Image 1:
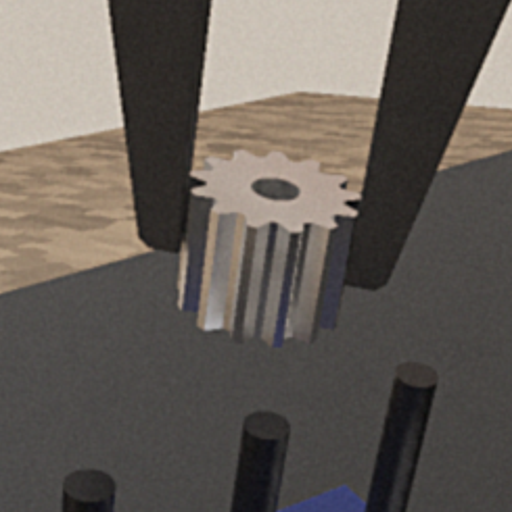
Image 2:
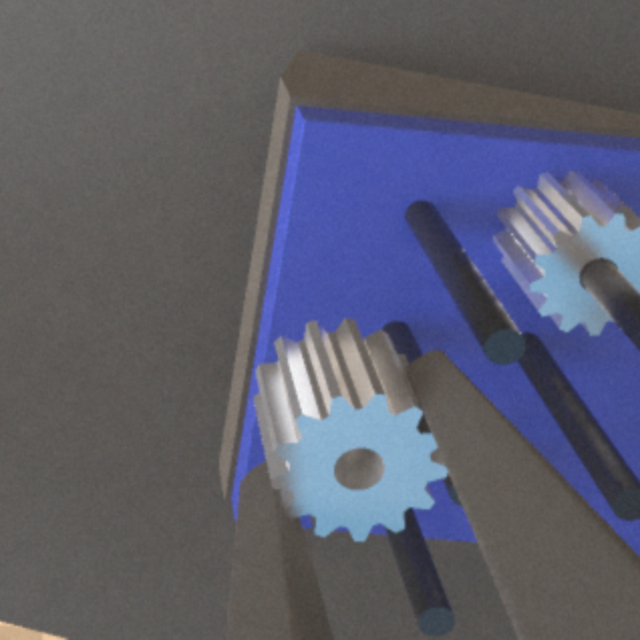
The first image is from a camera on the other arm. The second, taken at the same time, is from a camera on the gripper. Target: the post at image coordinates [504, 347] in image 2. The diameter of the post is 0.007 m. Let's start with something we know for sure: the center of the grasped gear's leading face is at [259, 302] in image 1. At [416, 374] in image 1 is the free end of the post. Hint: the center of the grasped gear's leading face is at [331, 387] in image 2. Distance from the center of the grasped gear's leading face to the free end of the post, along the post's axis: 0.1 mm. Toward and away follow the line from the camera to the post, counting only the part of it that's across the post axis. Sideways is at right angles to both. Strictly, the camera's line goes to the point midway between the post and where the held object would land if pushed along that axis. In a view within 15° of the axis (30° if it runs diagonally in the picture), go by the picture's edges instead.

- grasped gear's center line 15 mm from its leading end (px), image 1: [270, 222]
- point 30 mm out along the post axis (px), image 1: [455, 207]
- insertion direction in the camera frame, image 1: [-0.16, 0.80, 0.58]
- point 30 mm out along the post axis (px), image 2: [579, 465]
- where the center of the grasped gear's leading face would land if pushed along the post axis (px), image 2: [331, 386]
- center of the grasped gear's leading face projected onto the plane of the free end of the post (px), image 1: [258, 302]
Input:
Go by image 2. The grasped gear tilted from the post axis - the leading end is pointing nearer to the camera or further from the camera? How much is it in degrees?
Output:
0°
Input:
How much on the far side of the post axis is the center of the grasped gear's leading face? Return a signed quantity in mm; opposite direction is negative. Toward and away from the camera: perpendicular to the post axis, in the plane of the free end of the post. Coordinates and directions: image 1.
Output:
12.5
